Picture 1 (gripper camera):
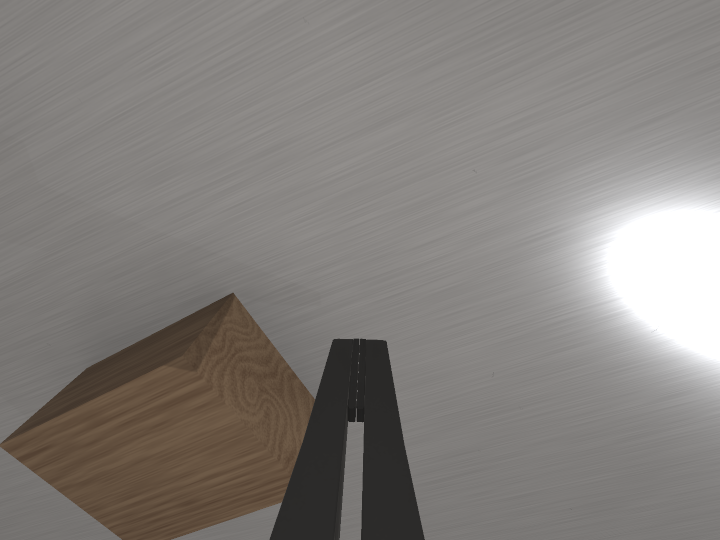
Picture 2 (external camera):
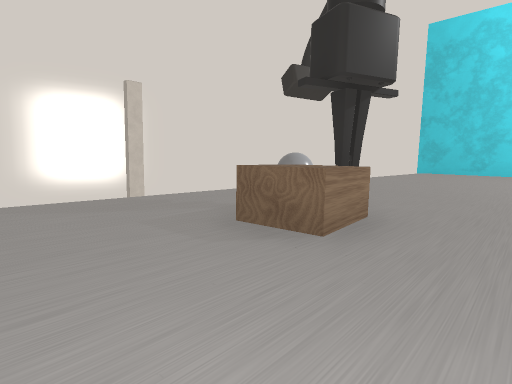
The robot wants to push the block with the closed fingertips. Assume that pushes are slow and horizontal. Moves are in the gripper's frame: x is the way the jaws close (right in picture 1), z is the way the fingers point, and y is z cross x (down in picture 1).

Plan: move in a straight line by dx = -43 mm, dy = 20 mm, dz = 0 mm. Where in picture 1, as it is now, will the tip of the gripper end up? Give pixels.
(241, 387)

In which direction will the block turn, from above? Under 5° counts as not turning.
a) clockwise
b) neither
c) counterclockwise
b
